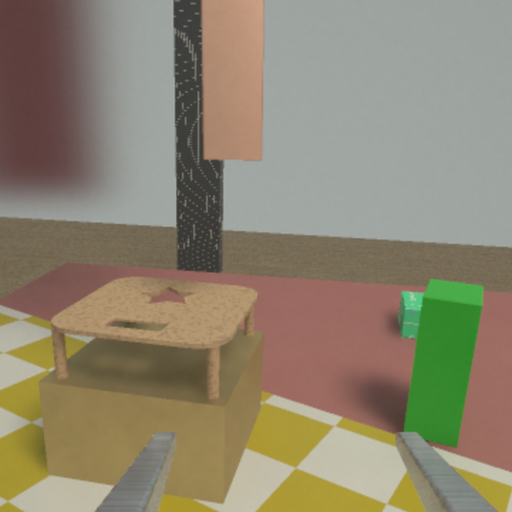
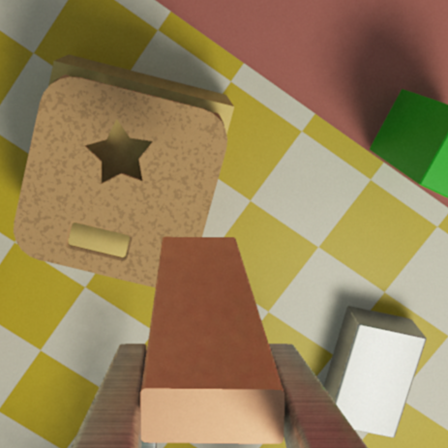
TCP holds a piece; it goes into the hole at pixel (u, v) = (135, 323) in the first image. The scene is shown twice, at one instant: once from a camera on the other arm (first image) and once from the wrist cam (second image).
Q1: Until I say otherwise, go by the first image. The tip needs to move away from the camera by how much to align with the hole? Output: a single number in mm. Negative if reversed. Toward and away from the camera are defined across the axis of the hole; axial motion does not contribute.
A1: -15
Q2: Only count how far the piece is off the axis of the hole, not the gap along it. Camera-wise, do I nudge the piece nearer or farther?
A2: nearer
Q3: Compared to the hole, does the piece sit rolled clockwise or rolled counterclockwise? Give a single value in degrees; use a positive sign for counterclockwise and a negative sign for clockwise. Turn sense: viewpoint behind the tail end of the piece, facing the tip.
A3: 14
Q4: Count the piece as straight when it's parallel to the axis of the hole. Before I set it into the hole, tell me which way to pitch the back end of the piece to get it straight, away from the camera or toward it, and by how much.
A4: Toward the camera by 5°
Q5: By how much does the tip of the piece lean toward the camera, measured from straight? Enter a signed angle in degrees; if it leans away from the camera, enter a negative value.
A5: 5°
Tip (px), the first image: (232, 159)
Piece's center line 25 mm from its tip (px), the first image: (232, 96)
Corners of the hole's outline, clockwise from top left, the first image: (102, 324), (113, 315), (168, 321), (159, 330)
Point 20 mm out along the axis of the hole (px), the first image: (133, 277)
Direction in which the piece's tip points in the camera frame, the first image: [-0.01, 0.97, 0.24]
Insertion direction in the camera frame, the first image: [-0.04, 0.94, 0.33]
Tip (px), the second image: (198, 251)
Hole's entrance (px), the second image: (98, 241)
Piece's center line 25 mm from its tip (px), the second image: (200, 271)
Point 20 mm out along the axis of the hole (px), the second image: (93, 256)
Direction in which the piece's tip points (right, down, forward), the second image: [0.02, -0.13, 0.99]
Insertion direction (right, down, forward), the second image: [0.00, -0.22, 0.98]
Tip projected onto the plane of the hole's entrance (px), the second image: (192, 199)
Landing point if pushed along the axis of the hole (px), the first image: (230, 310)
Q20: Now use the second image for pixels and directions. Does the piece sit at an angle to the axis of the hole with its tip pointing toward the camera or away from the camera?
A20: Away
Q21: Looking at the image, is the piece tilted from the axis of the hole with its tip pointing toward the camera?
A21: No
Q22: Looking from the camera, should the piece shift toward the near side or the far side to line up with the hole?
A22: Far side
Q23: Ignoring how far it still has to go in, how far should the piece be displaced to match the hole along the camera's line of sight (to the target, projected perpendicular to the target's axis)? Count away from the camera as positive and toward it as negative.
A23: +23 mm
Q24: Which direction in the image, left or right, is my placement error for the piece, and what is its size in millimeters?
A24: Right, 37 mm
